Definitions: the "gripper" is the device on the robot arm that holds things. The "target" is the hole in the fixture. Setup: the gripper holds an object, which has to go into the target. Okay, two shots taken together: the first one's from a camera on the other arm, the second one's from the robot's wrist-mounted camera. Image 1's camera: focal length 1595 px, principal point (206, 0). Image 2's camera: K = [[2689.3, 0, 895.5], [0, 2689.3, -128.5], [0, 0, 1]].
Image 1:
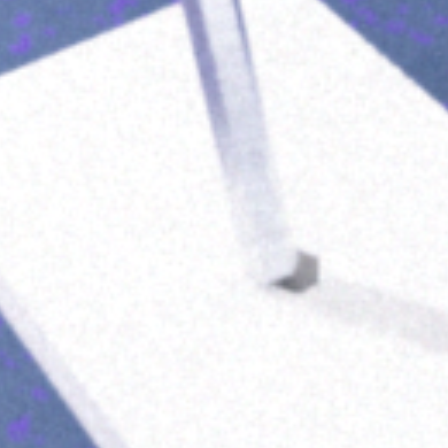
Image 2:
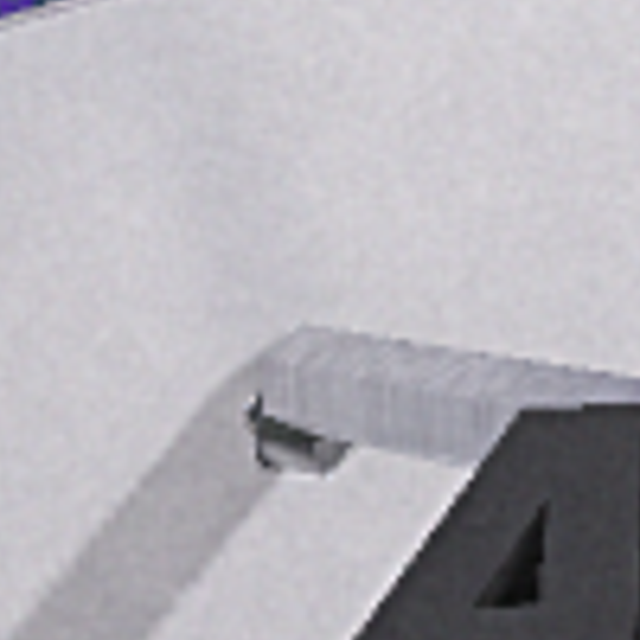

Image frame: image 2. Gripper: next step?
Tilt the object's rear end 19° to the left and 6° toward the bottom of the picture, pivoting on its leading end. Roll it 14° anticlockwise, as seen from its rear end. Move the object 2.2 mm toward the bottom of the picture. Then slide it straight in.
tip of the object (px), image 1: (271, 270)
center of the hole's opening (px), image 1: (294, 268)
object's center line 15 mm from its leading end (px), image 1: (236, 116)
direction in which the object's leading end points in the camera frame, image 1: [0.21, 0.91, 0.35]
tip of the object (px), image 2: (303, 377)
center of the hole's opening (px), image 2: (308, 420)
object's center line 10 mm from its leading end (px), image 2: (403, 397)
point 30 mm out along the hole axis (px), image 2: (398, 618)
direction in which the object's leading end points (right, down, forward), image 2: [-0.60, 0.07, 0.80]
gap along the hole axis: 0.8 mm
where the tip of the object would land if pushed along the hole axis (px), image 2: (301, 373)
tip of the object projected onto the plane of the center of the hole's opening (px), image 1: (271, 276)

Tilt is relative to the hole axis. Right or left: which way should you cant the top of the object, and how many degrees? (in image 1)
Right, 12 degrees

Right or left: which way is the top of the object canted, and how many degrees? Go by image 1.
Left, 12 degrees

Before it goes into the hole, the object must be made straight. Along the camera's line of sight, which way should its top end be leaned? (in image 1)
Toward the camera
